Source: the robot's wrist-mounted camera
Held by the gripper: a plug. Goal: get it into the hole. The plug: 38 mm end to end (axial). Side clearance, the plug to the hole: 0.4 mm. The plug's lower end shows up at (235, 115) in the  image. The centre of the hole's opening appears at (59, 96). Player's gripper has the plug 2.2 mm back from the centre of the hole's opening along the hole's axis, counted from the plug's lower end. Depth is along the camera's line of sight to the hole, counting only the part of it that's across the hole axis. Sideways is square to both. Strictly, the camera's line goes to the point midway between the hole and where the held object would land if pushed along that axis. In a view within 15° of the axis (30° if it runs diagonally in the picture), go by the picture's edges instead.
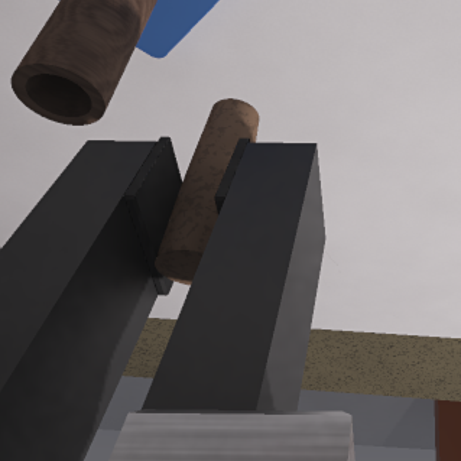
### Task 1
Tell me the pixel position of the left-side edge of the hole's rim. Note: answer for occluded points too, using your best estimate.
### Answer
(25, 84)
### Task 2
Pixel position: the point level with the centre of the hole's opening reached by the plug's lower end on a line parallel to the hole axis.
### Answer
(237, 108)
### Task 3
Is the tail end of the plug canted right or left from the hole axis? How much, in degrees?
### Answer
Left, 0.3°
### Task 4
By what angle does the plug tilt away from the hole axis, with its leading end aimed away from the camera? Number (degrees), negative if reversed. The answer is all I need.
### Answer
+0.4
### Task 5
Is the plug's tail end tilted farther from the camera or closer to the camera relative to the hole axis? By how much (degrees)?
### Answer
Closer, 0.4°
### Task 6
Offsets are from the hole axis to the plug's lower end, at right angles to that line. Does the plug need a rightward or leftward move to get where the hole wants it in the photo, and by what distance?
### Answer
Leftward, 34.0 mm
